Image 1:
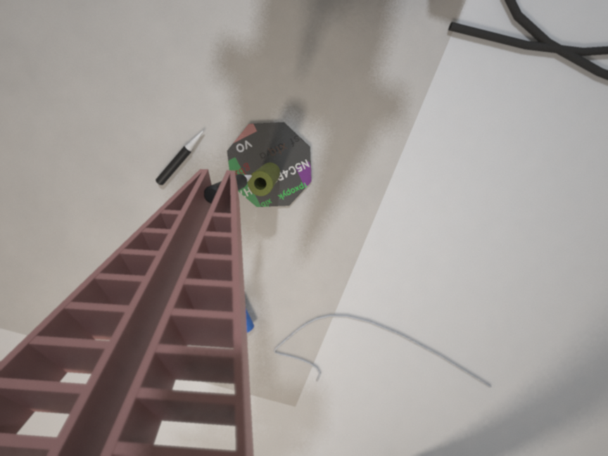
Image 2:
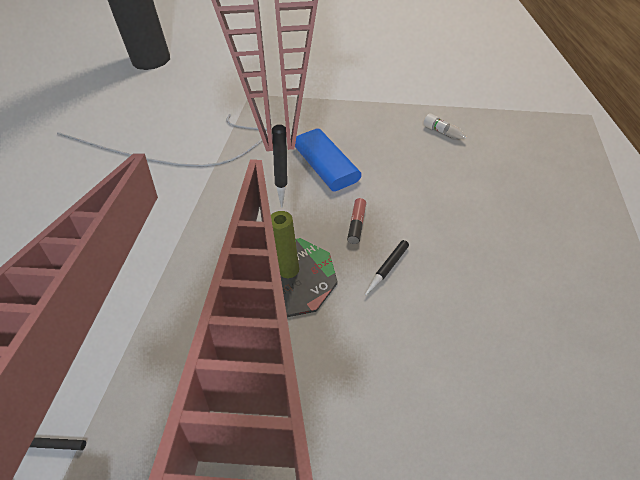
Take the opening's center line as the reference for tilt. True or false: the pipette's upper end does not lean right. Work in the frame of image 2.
false
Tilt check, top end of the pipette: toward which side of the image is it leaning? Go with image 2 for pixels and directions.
Right
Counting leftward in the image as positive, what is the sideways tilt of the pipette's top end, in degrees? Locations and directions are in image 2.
-5°
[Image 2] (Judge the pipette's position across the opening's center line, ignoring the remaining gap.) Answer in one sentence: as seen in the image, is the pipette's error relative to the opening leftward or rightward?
Its error is rightward.
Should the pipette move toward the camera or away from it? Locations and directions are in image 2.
away
